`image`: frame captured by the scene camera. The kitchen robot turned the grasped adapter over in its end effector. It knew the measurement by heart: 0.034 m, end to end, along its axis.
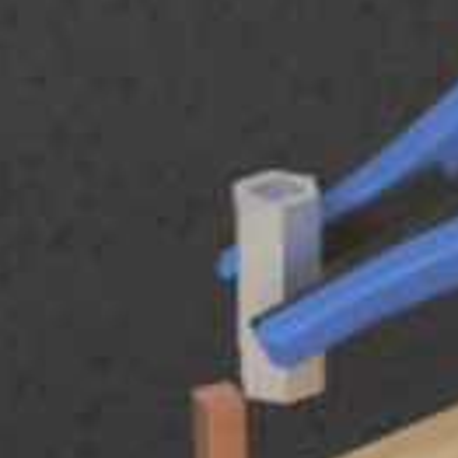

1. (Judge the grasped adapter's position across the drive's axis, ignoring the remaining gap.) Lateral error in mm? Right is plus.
10.1 mm

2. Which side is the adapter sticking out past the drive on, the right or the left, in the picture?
right

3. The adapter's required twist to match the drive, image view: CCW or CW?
CW

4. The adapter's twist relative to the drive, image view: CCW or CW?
CCW
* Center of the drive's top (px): (218, 394)
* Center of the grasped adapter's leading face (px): (282, 384)
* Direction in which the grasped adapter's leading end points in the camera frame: [0.01, 0.93, 0.37]

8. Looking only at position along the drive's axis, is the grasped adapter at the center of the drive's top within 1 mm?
Yes
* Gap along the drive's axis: 0.0001 m
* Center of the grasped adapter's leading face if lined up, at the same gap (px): (218, 393)
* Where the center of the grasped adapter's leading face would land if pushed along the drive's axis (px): (282, 384)
